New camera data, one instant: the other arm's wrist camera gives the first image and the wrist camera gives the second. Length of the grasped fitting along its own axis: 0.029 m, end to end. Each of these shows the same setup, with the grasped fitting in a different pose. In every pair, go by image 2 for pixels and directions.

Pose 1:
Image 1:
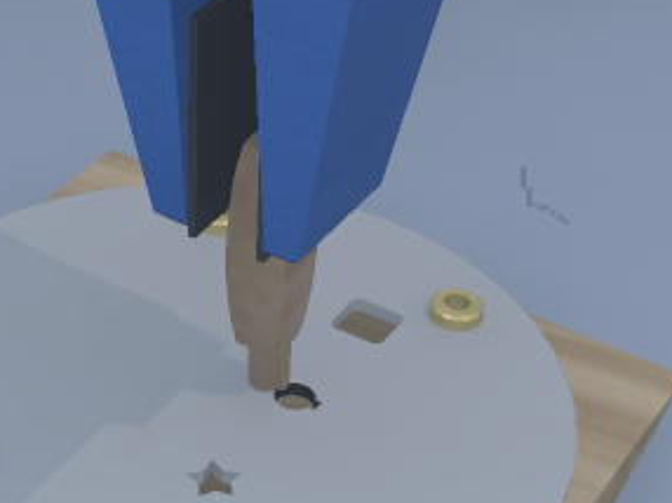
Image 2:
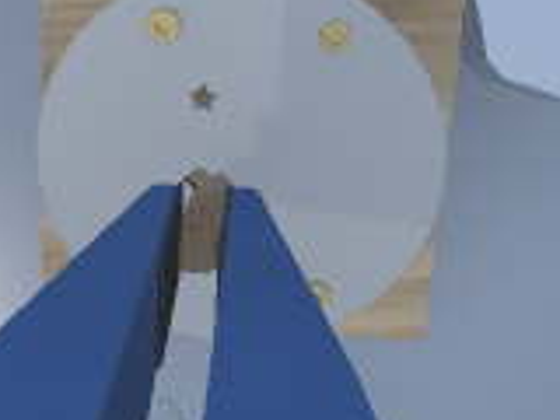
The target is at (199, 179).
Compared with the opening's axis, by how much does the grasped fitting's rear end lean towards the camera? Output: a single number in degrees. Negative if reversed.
+4

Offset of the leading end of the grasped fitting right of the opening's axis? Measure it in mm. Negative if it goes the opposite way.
+3.4

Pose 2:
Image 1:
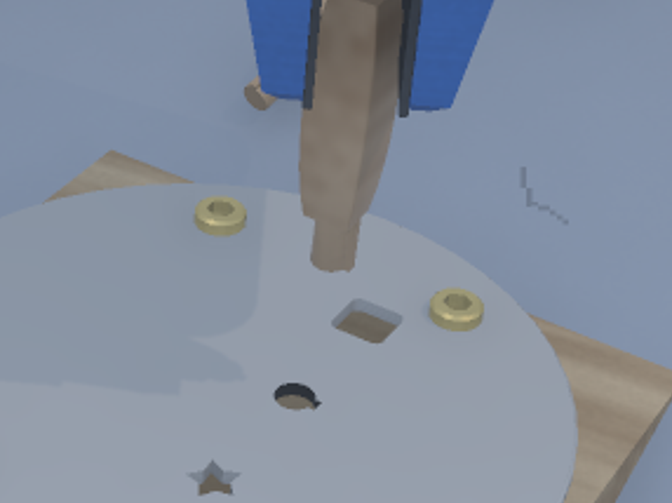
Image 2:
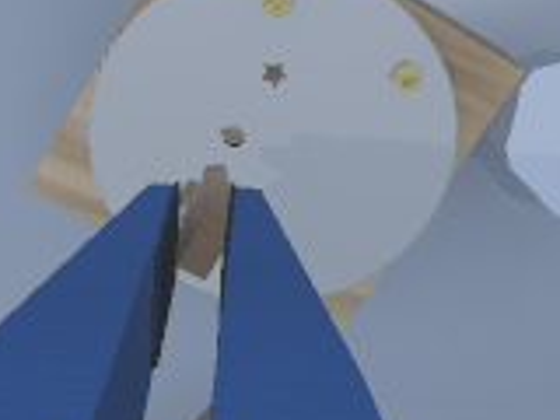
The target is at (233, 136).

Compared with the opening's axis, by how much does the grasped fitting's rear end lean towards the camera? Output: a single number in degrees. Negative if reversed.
-1

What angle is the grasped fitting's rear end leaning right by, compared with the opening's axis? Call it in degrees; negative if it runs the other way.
-1

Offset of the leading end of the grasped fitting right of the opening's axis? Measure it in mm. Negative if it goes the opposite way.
-2.0

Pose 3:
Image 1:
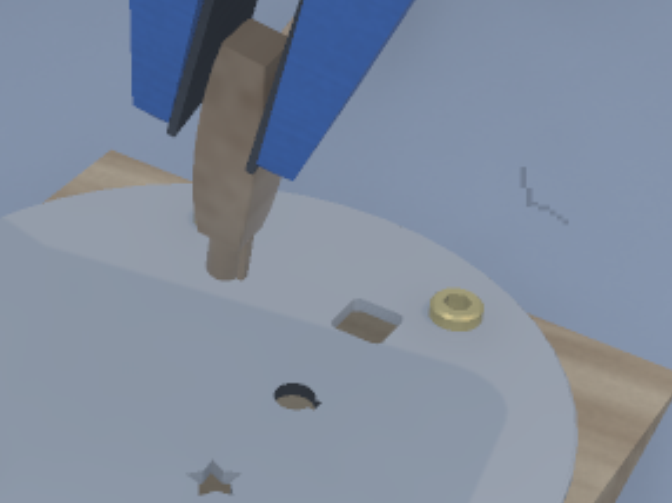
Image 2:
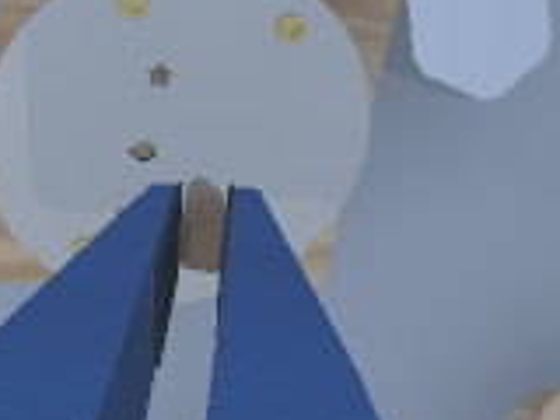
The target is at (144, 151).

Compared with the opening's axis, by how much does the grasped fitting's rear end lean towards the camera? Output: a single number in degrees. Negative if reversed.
+10

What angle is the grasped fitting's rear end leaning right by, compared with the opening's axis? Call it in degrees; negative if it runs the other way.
-5

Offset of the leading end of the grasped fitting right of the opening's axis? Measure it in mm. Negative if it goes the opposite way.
+8.3
